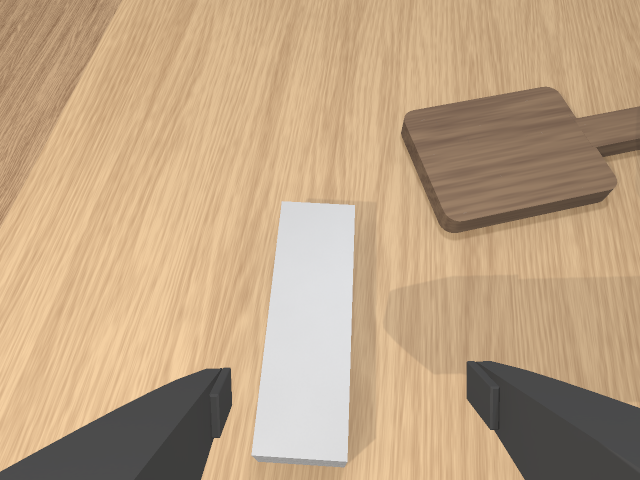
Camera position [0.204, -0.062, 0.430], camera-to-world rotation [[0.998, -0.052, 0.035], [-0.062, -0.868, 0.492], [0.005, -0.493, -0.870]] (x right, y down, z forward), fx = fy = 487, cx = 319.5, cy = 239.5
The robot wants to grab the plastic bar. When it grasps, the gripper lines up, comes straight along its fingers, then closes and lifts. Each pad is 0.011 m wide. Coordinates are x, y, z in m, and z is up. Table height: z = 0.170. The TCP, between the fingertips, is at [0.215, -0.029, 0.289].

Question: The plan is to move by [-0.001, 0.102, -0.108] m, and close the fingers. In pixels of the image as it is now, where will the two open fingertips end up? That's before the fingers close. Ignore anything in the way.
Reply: [262, 250] and [377, 247]

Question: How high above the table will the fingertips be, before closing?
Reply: 0.011 m

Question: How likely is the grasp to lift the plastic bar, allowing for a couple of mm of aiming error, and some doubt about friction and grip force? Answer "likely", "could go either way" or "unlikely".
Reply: likely
